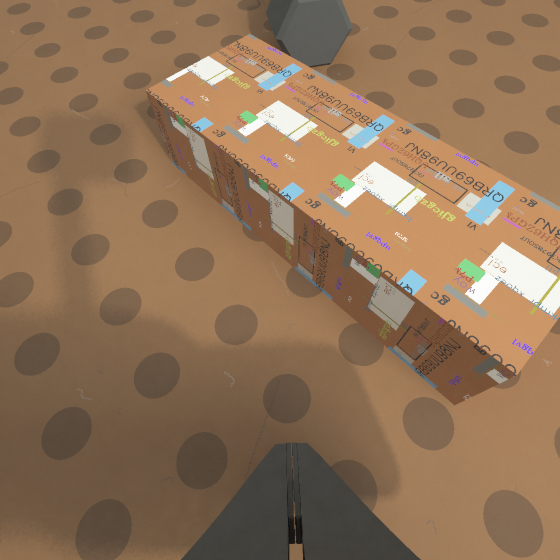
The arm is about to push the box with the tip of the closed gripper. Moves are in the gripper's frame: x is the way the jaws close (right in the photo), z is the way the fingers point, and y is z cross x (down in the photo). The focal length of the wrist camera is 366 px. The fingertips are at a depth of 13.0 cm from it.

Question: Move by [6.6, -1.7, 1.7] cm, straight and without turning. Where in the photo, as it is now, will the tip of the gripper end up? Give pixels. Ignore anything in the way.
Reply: [459, 376]

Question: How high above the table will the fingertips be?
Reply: 1.1 cm

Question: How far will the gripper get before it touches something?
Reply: About 5.8 cm
